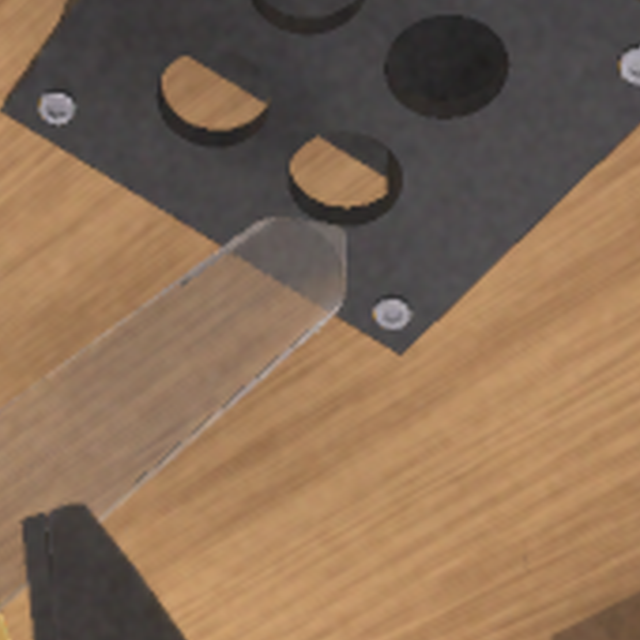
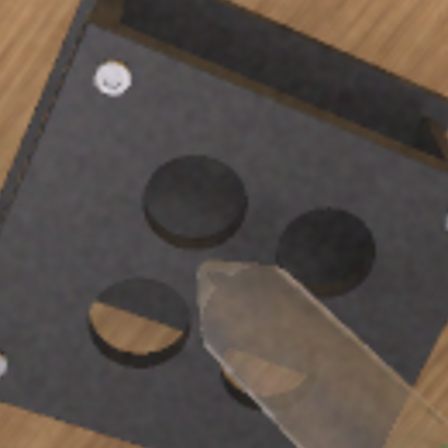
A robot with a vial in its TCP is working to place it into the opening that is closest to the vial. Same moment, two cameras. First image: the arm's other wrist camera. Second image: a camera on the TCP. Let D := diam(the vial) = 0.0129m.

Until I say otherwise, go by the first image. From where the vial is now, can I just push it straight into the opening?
No. Swing the vial's rear end 22° to the right and 10° away from the viewer, pivoting on its tip. Move the vial 0.1 cm to the right and 0.3 cm away from the viewer. Then push it straight in.
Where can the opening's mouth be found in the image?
x=344, y=180
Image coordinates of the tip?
x=333, y=237
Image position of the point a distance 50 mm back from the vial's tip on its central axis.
x=104, y=421
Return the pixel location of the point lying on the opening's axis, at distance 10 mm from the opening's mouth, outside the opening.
x=342, y=223
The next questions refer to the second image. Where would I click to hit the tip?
x=209, y=271
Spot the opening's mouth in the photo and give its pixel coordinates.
x=195, y=203
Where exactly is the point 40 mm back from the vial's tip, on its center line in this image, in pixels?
x=373, y=437
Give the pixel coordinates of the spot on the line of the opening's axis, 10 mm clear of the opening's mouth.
x=196, y=230
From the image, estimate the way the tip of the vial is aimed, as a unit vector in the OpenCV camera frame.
[-0.59, -0.42, 0.69]
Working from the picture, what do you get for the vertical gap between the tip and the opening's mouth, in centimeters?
1.7 cm
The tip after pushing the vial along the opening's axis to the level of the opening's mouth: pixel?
x=206, y=220
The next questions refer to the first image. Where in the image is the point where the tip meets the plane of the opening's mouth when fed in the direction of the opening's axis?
x=337, y=160
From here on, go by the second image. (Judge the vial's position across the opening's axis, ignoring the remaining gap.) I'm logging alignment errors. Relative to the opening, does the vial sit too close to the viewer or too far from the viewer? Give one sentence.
It sits too far from the viewer.
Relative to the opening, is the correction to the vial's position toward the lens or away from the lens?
Toward the lens
